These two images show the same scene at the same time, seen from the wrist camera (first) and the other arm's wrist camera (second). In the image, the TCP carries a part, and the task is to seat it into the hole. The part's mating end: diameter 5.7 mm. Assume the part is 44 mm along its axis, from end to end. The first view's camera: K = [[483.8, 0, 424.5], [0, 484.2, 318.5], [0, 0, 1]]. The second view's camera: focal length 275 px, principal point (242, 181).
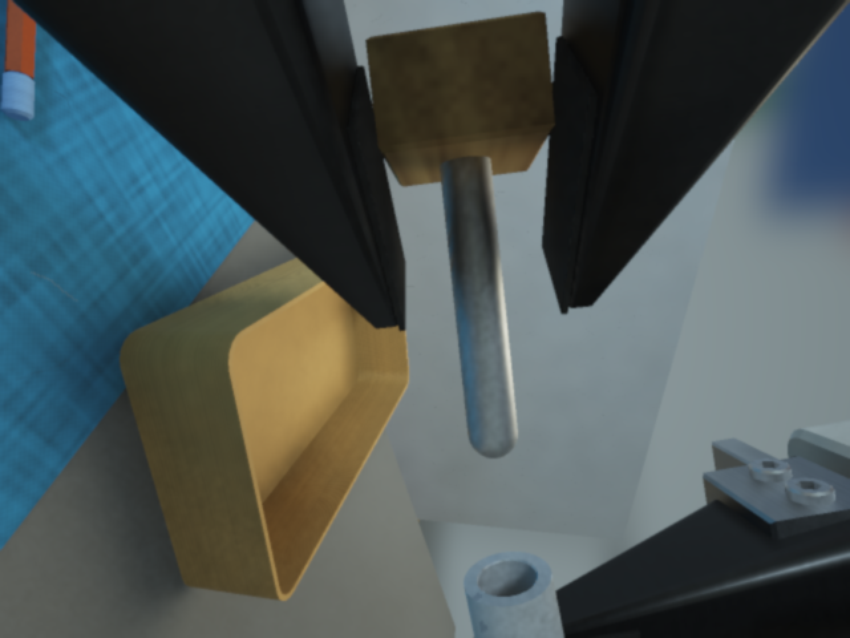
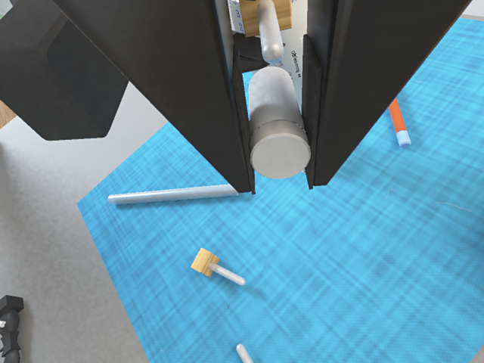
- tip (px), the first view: (495, 456)
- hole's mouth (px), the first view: (507, 576)
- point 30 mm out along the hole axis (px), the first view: (454, 313)
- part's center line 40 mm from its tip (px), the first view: (458, 98)
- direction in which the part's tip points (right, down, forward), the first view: [0.11, 0.99, 0.06]
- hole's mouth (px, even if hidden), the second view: (270, 88)
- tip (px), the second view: (273, 57)
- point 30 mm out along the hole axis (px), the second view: (263, 40)
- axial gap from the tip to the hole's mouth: 13.0 mm
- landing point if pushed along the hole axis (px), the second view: (278, 81)
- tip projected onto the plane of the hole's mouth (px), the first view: (516, 565)
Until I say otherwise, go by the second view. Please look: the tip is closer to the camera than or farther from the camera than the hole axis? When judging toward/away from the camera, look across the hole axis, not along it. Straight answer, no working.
closer
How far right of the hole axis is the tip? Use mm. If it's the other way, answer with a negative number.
+1.9
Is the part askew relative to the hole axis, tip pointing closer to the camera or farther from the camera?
farther
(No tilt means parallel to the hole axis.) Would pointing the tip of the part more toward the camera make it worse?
No
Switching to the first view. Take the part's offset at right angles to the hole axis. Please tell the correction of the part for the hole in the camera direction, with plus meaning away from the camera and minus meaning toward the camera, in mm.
-1.9 mm
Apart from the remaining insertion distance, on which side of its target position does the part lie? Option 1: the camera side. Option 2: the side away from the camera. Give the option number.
2
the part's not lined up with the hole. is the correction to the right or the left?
to the left
